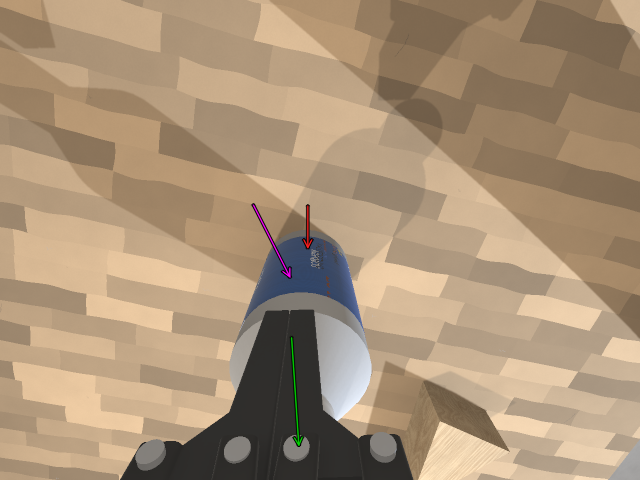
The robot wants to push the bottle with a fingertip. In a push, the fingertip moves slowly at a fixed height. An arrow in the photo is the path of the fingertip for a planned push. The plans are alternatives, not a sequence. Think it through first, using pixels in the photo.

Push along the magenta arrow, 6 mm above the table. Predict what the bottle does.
Center of mass: (304, 315)
Path: (253, 204) to (289, 276)
The push is 6 mm up, and the edge of the base is 32 mm past the center of mass.
Tipping takes table friction over about 5.3, and most tables have less.
Answer: It slides along, and stays upright.

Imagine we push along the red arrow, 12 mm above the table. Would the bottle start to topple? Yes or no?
Center of mass: (304, 315)
Path: (307, 205) to (307, 247)
The push is 12 mm up, and the edge of the base is 32 mm past the center of mass.
Tipping takes table friction over about 2.7, and most tables have less.
Answer: No
